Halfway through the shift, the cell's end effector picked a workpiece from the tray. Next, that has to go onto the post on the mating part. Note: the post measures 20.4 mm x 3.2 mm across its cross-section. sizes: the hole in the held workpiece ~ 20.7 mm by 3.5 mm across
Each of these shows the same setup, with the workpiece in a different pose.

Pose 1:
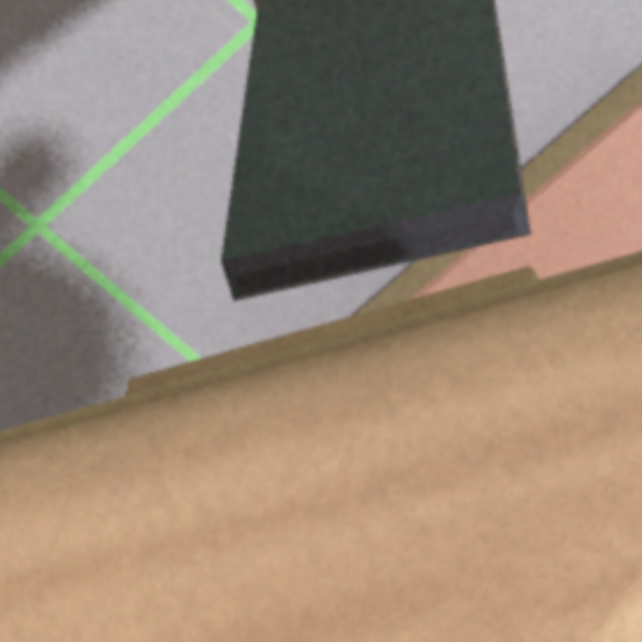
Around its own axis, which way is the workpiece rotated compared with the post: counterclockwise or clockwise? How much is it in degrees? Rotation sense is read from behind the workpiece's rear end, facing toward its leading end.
4 degrees counterclockwise
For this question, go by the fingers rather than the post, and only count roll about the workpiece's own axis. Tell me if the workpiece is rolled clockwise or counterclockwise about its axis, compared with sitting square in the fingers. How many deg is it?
16 degrees counterclockwise
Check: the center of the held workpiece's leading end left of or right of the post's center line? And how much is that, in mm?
1.7 mm left
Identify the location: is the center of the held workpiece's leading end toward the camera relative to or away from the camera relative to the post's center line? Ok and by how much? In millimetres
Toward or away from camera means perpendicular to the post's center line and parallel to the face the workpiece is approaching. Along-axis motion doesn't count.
1.1 mm toward

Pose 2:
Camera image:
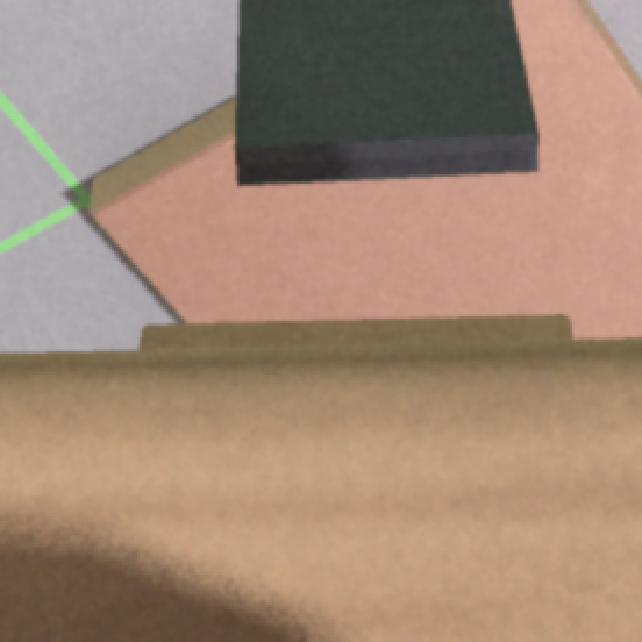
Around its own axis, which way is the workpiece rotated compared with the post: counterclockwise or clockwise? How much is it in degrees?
0 degrees
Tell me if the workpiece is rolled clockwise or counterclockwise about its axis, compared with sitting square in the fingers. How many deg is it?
0 degrees
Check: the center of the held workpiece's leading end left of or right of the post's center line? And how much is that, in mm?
2.8 mm left
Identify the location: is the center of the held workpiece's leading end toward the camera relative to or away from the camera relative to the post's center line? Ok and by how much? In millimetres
0.4 mm away

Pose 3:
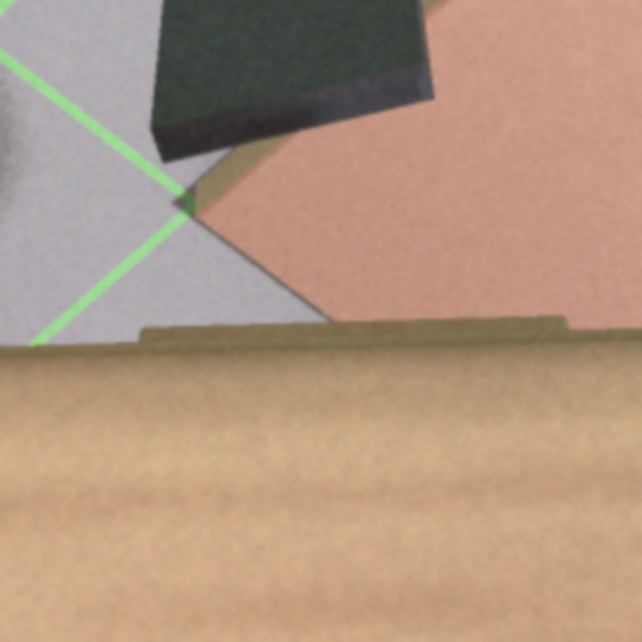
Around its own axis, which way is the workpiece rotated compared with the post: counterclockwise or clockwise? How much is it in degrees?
13 degrees clockwise
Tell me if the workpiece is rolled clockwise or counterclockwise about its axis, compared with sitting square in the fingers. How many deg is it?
0 degrees
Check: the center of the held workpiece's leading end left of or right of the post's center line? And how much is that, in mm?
3.5 mm right
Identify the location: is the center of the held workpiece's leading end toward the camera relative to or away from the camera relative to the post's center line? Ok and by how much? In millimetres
1.8 mm toward

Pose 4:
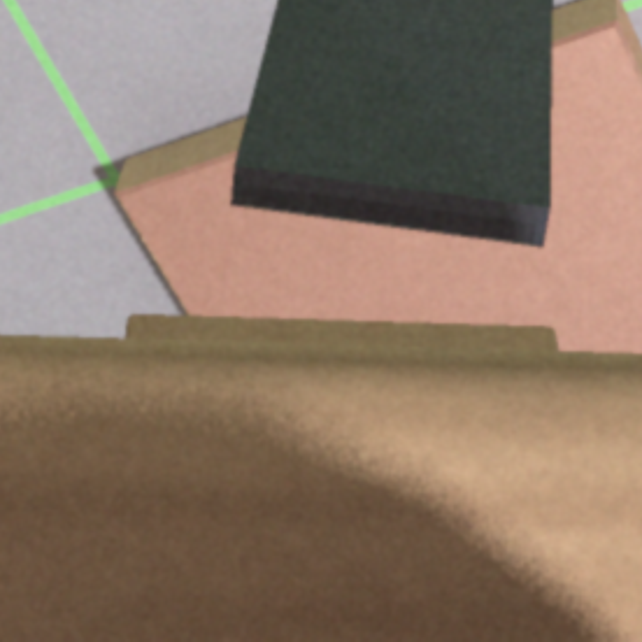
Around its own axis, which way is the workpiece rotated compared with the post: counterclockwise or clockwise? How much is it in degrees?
2 degrees counterclockwise
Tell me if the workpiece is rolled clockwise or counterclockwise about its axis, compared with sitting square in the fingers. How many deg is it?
6 degrees clockwise
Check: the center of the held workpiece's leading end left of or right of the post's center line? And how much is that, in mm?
1.6 mm left
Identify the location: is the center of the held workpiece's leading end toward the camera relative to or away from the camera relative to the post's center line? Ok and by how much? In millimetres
1.7 mm away

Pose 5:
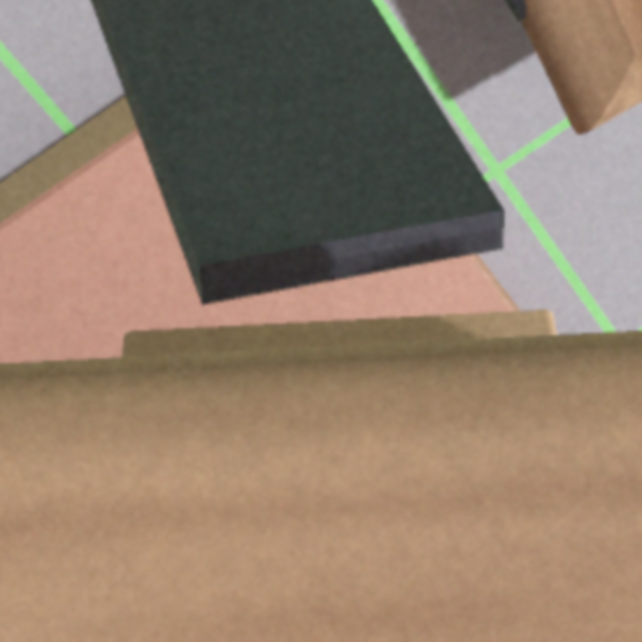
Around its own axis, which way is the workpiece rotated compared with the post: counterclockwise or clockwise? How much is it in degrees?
2 degrees counterclockwise
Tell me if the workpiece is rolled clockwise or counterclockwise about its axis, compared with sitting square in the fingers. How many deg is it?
0 degrees
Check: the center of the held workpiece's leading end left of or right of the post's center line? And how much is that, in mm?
3.6 mm left
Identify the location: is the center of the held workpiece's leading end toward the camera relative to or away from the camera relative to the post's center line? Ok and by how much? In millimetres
3.2 mm toward
